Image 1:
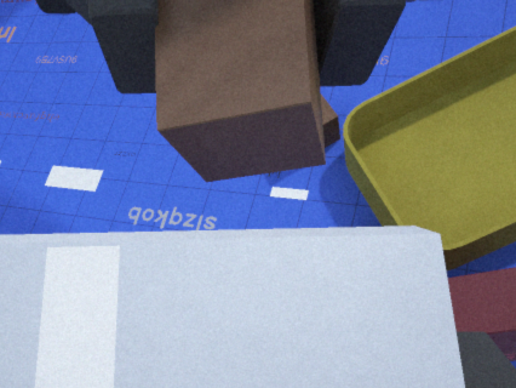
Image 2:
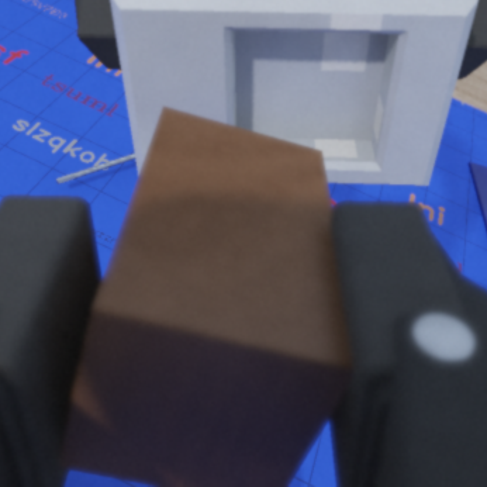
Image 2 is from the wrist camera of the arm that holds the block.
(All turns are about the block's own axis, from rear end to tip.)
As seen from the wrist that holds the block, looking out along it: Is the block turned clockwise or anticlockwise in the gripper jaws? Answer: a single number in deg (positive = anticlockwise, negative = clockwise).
-17

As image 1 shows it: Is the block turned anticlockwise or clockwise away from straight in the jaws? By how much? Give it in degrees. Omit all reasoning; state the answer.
17 degrees anticlockwise

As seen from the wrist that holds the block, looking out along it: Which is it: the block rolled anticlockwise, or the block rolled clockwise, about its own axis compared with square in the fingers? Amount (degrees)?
17 degrees clockwise

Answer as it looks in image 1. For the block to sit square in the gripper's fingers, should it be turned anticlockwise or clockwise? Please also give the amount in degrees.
17 degrees clockwise
